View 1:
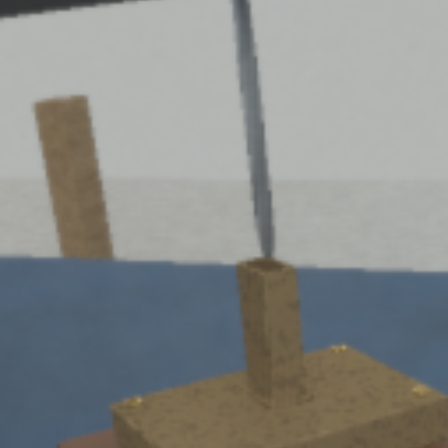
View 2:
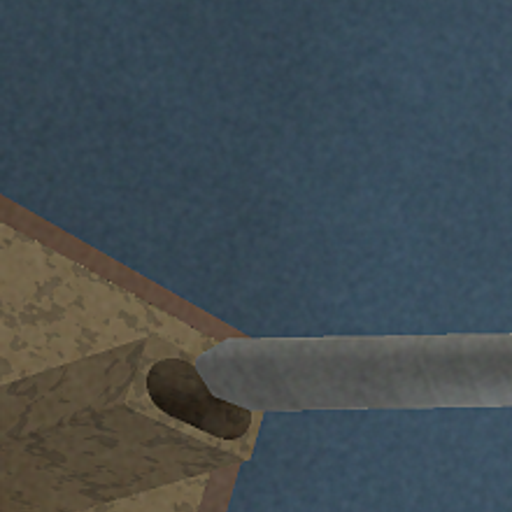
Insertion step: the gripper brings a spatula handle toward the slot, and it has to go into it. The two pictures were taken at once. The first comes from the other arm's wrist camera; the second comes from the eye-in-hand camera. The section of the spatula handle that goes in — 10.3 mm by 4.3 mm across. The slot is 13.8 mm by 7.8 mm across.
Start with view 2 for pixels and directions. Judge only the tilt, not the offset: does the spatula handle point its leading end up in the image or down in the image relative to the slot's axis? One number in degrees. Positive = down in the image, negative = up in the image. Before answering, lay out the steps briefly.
Leading end at [210, 375]
30 mm back along its center line: [446, 371]
If it were straight, that would be at [415, 310]
The difference has a component of 68.6 px down in the image
At about 8.33 px/mm, that's 68.6 / 8.33 = 8.2 mm
Its tail end leans asin(8.2 / 30) = 16° that way, so its leading end points up in the image
Final answer: -16
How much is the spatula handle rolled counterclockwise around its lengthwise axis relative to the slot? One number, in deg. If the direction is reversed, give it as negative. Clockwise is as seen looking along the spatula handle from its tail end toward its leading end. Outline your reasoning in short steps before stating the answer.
Across its leading end, its midline runs from [198, 356] to [222, 394]
Matched to the slot, that would run from [193, 363] to [227, 388]
So it's rolled about 21° clockwise
Final answer: -21
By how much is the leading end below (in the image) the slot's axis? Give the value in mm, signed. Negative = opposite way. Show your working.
Leading end at [210, 375], slot at [201, 399]
Gap along the axis ≈ 2.7 mm
Pushed straight in, it lands at [193, 381]
Its miss has a component of 20.2 px up in the image
Scale that way ≈ 8.21 px/mm
Offset = 20.2 / 8.21 = 2.5 mm
Final answer: -2.5
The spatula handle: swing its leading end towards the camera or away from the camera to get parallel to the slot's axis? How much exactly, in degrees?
Away, 5°
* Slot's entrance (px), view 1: [265, 264]
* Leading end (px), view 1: [267, 252]
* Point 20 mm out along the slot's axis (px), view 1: [258, 187]
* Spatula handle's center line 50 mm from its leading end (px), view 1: [247, 60]
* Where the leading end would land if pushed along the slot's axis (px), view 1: [268, 262]
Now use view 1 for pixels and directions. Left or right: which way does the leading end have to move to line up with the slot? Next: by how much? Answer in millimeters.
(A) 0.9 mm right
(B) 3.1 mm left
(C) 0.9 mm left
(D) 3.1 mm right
C
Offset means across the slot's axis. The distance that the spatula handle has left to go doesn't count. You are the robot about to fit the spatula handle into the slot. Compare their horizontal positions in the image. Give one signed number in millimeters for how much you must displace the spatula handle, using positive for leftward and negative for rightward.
+0.9 mm
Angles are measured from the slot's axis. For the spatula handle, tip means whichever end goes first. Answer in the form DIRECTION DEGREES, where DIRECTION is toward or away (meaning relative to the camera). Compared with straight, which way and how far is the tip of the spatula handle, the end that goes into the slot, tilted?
away 17
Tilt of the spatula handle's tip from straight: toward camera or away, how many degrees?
Away, 17°
